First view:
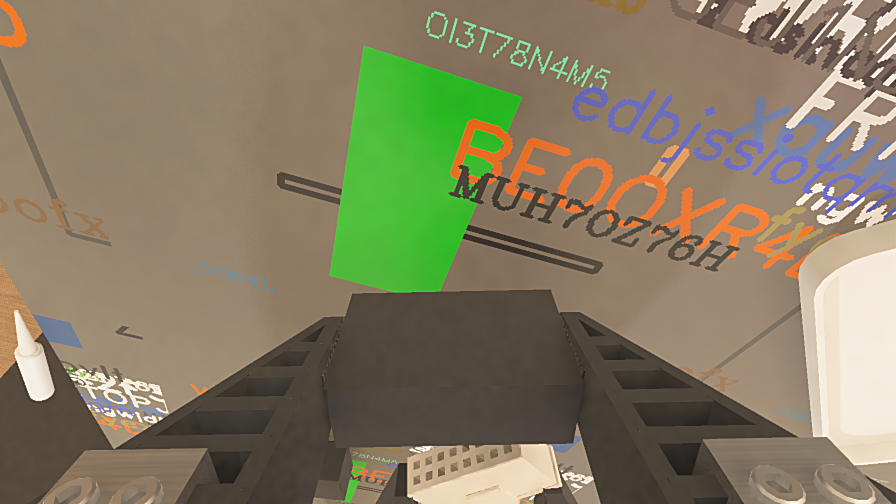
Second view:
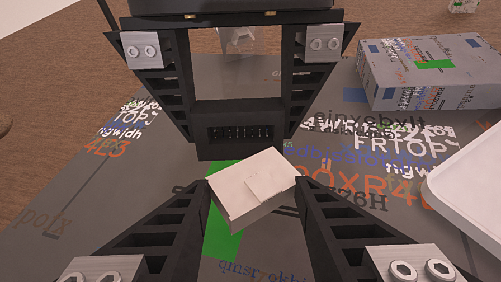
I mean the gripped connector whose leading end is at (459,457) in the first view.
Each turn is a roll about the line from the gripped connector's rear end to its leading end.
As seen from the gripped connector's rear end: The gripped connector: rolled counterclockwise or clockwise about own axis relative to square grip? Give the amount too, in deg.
4 degrees clockwise
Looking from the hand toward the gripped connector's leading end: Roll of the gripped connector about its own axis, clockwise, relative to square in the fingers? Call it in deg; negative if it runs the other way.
4
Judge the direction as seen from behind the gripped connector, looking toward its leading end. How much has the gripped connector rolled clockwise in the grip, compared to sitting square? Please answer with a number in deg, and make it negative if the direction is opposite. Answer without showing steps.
4
